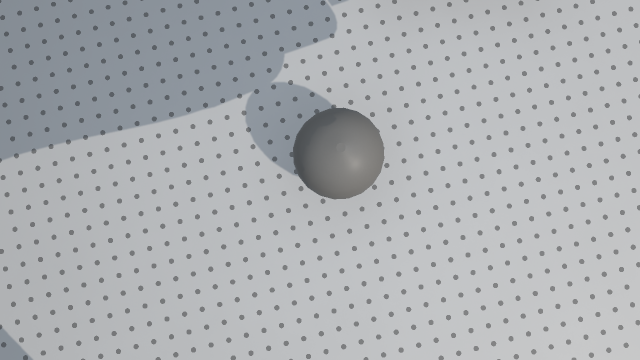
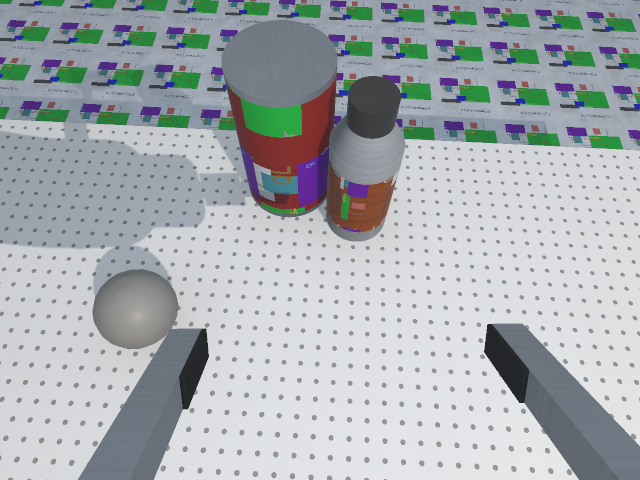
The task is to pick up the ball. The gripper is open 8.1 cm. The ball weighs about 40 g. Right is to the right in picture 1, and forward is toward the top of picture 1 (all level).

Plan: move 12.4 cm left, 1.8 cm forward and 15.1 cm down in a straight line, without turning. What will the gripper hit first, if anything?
The ball
